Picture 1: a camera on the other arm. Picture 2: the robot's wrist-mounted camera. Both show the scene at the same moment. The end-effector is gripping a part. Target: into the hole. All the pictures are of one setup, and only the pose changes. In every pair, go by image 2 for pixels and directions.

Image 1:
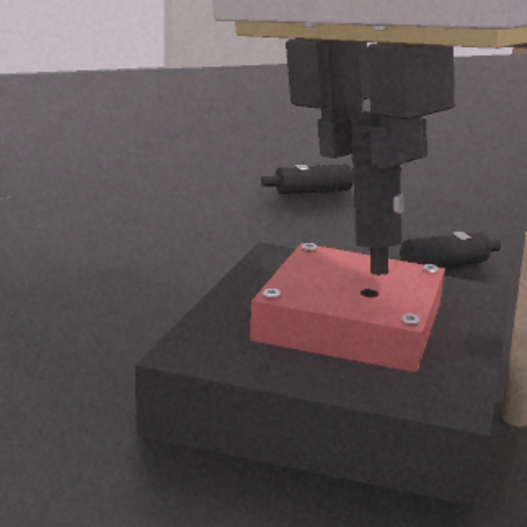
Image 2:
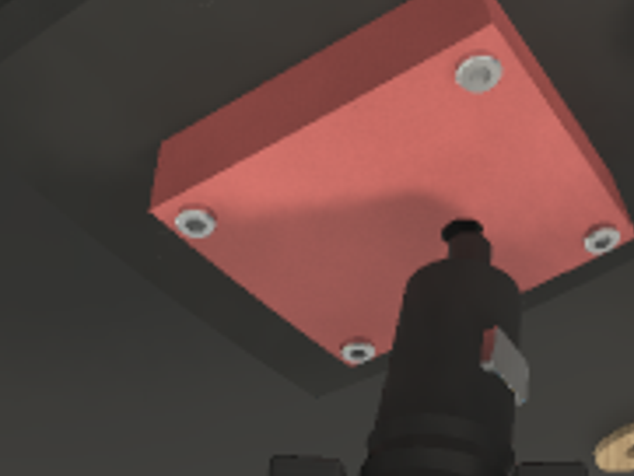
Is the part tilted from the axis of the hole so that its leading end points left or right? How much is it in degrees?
14° right

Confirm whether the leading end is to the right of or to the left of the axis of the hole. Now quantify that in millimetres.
0.9 mm right

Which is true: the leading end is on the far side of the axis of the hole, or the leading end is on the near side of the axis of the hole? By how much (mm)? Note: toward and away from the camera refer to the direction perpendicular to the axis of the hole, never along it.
4.4 mm to the near side

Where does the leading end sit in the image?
(470,246)

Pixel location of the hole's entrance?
(462,232)

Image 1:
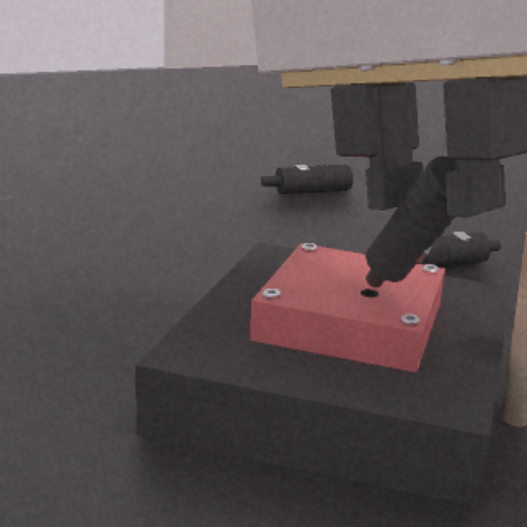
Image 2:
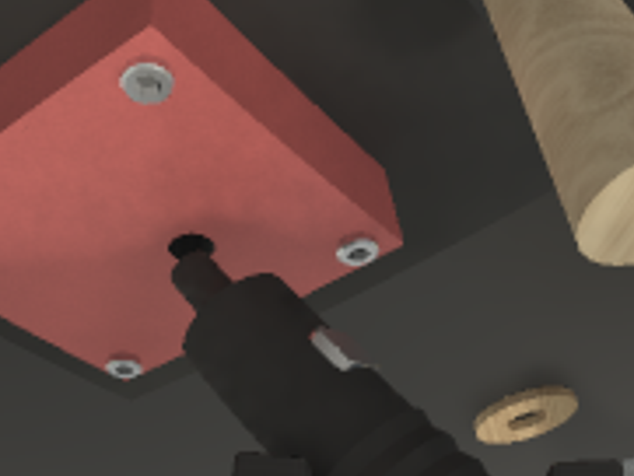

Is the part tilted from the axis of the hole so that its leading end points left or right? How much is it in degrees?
31° left

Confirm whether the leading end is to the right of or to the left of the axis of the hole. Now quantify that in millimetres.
0.5 mm left

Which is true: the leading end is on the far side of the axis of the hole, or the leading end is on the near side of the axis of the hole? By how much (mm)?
1.6 mm to the near side

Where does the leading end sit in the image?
(189,267)

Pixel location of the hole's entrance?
(191,248)

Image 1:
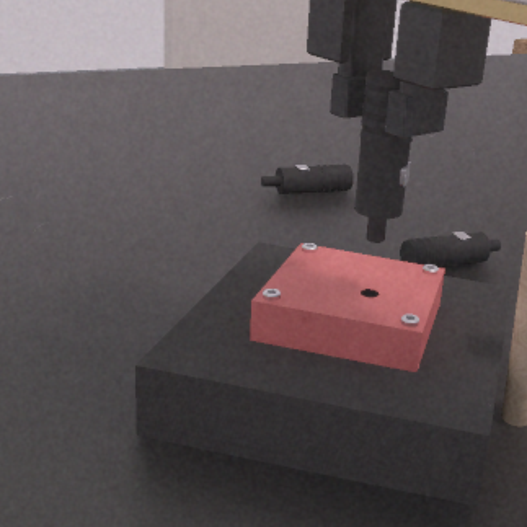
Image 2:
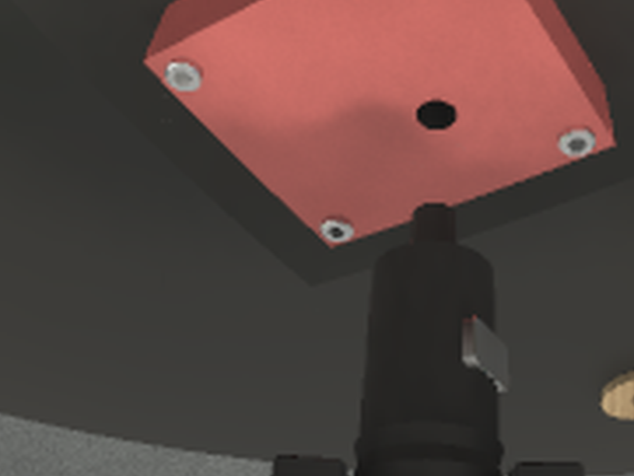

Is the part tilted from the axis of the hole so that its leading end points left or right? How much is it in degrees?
0°

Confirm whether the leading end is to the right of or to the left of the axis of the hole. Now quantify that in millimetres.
0.0 mm

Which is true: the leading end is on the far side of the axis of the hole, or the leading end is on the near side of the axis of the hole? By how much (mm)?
0.0 mm

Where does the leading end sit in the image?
(434,215)

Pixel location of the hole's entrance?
(436,115)

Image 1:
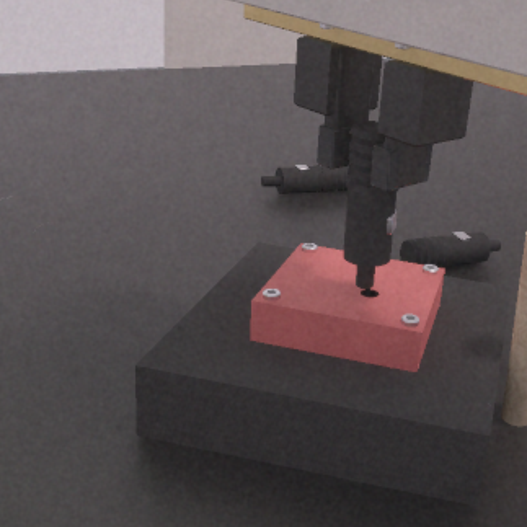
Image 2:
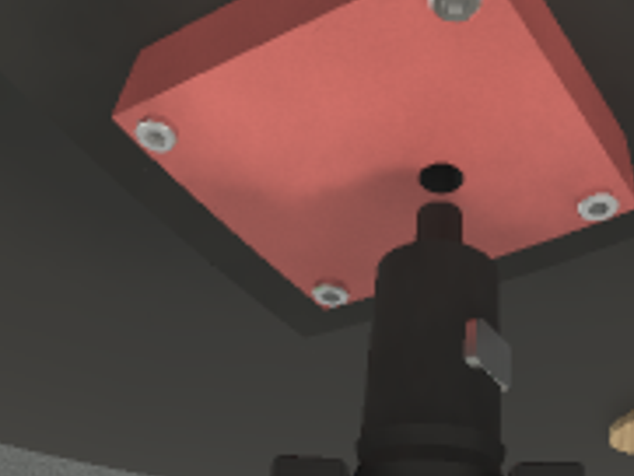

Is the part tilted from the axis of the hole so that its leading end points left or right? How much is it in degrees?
1° right

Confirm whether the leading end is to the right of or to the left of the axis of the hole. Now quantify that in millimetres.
0.1 mm left

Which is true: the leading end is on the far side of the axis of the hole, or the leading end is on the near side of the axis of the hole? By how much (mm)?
3.3 mm to the far side

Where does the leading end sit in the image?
(440,214)

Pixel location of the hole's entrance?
(441,178)

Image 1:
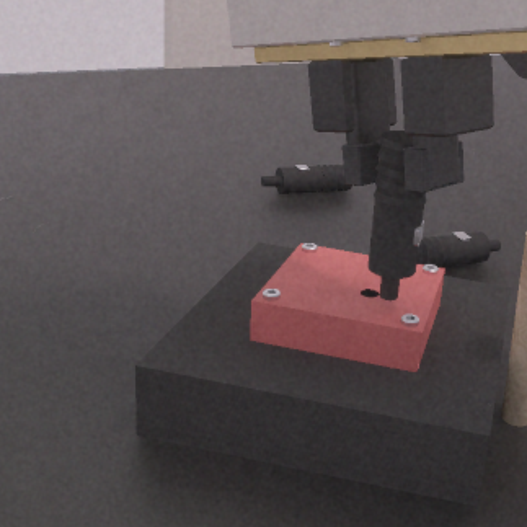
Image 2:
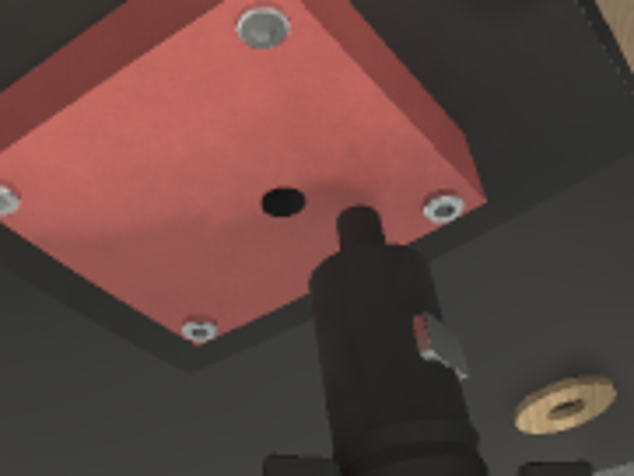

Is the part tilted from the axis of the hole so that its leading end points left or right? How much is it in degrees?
0°

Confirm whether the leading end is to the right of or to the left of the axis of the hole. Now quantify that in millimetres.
11.0 mm right

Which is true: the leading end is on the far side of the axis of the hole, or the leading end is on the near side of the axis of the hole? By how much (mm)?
1.8 mm to the far side

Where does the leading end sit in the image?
(357,219)

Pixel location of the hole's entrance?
(283,202)
